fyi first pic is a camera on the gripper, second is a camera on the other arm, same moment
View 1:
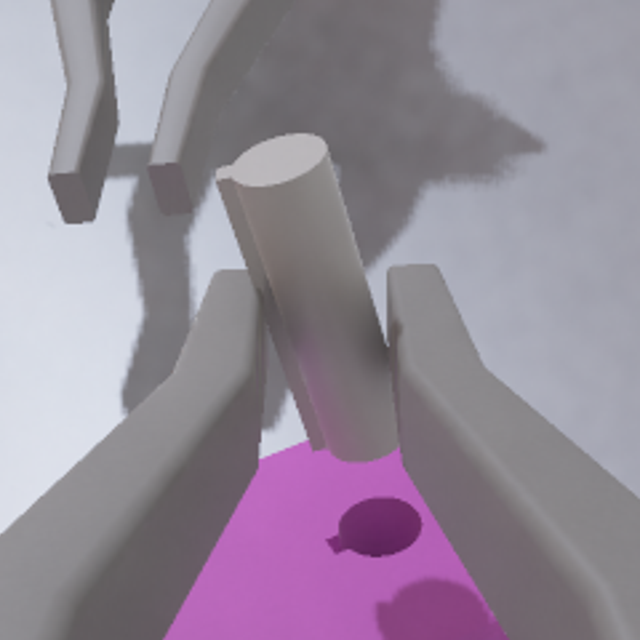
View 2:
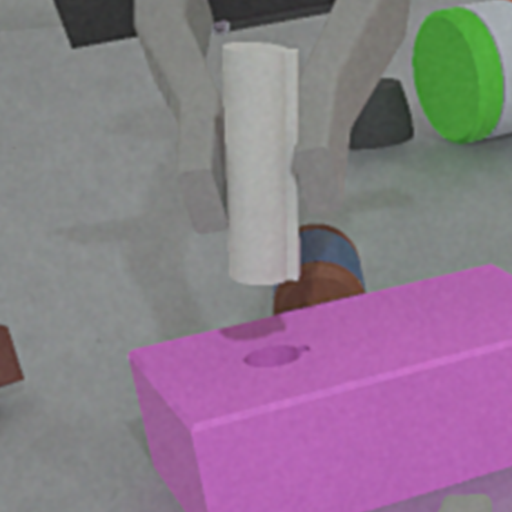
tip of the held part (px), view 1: (367, 433)
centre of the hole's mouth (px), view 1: (380, 526)
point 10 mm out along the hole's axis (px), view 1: (372, 468)
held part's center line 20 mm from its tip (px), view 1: (325, 304)
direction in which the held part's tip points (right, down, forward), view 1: [0.28, 0.80, 0.54]
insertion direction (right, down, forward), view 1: [0.13, 0.82, 0.56]
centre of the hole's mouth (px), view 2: (273, 356)
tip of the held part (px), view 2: (259, 275)
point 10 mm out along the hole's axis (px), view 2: (264, 306)
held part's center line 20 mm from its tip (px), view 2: (257, 165)
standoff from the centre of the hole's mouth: 15.9 mm
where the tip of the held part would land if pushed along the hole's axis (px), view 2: (273, 356)
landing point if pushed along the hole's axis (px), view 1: (380, 526)
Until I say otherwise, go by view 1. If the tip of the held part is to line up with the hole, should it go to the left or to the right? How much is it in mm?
0.0 mm
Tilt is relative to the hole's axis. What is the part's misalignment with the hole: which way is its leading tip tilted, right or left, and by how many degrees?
Right, 8.4 degrees
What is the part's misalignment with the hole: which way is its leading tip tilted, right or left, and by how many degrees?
Right, 8.4 degrees
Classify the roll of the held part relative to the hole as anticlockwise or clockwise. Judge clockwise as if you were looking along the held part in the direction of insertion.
clockwise
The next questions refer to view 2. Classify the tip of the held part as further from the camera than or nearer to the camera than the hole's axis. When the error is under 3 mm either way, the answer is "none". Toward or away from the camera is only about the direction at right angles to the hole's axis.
none
